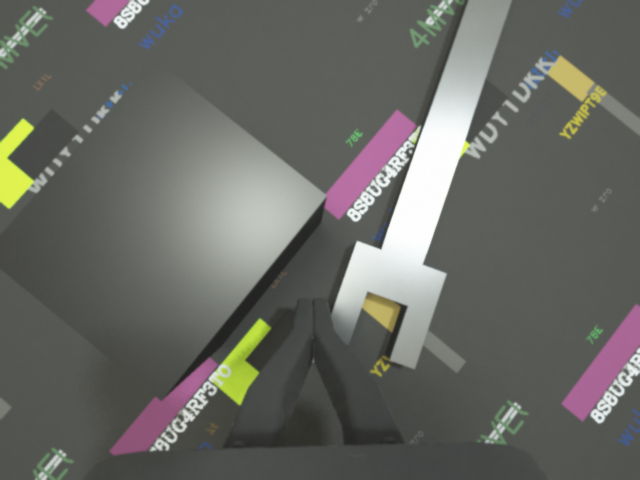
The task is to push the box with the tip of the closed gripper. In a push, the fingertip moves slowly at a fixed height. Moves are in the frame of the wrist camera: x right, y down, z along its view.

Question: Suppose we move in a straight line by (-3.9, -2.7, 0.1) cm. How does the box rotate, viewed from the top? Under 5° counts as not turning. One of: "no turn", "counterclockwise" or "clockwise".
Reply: no turn
